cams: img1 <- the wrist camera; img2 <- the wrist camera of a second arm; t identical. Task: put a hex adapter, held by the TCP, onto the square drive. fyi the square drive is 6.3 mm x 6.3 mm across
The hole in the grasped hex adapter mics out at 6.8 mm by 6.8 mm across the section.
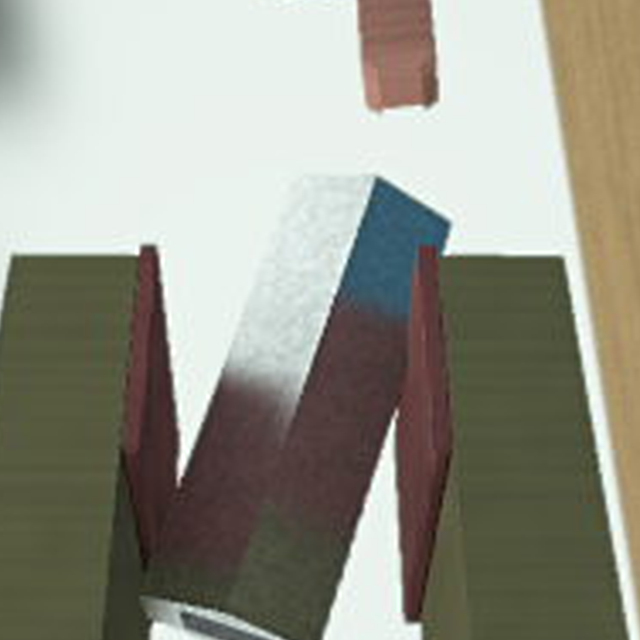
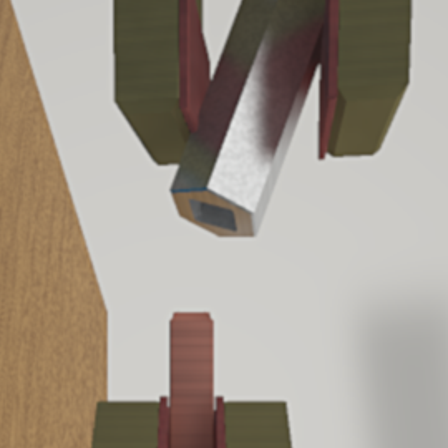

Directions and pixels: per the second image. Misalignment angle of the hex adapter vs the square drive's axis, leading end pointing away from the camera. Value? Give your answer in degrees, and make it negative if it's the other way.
-9
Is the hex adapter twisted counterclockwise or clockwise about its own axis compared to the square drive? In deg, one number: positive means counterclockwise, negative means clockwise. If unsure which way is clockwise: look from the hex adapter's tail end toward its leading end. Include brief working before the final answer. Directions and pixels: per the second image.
Across its leading end, its midline runs from [173, 204] to [254, 226]
Matched to the square drive, that would run from [172, 200] to [254, 230]
So it's rolled about 11° clockwise
=> -11
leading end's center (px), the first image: [370, 219]
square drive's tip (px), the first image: [401, 92]
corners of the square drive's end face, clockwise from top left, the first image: [367, 72], [430, 65], [433, 111], [373, 117]
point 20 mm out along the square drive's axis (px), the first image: [415, 280]
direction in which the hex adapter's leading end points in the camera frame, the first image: [0.31, -0.87, 0.38]
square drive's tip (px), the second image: [191, 313]
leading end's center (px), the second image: [213, 215]
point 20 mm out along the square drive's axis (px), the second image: [191, 171]
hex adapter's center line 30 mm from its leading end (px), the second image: [282, 30]
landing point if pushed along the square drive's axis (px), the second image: [213, 313]
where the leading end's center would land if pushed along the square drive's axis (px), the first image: [363, 94]
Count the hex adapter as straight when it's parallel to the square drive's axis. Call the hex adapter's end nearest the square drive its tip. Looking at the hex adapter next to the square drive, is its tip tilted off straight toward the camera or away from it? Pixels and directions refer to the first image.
Its tip is tilted off toward the camera.
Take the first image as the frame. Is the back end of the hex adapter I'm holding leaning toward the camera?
No.
